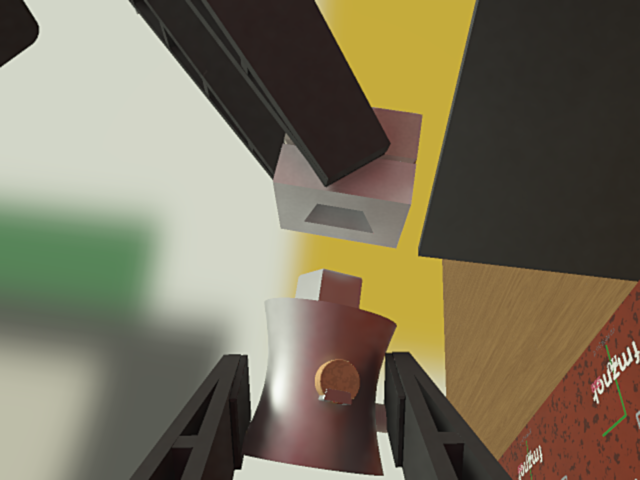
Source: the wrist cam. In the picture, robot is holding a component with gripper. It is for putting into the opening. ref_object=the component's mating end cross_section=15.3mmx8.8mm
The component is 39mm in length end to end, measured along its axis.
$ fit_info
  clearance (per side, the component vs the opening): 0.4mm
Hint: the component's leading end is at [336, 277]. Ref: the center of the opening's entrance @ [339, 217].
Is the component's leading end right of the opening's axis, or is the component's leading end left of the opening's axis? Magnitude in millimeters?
right, 1.9 mm

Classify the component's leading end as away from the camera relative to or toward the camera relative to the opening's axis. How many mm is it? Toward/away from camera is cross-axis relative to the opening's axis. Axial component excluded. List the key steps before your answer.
Tip at [336, 277], opening at [339, 217]
Gap along the axis ≈ 11.2 mm
Pushed straight in, it lands at [344, 233]
Its miss has a component of 14.6 px away from the camera
Scale that way ≈ 1.96 px/mm
Offset = 14.6 / 1.96 = 7.4 mm
Final answer: away, 7.4 mm

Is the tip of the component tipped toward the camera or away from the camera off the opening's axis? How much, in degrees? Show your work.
If it were straight, the component would be seen about 69° from end-on
It's seen about 73° from end-on
Its rear end leans 73 - 69 = 4° away from the camera, so its tip points toward the camera
Final answer: toward, 4°

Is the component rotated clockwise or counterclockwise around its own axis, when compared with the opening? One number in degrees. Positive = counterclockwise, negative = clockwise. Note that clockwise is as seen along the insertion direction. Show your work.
Across its tip, its midline runs from [306, 270] to [365, 284]
Matched to the opening, that would run from [305, 273] to [367, 281]
So it's rolled about 19° clockwise
Final answer: -19

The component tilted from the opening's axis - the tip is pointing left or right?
left

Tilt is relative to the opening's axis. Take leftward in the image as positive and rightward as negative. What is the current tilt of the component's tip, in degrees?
3°
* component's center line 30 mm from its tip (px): [317, 417]
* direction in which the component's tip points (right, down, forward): [0.15, -0.92, 0.36]
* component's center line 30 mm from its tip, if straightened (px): [310, 415]
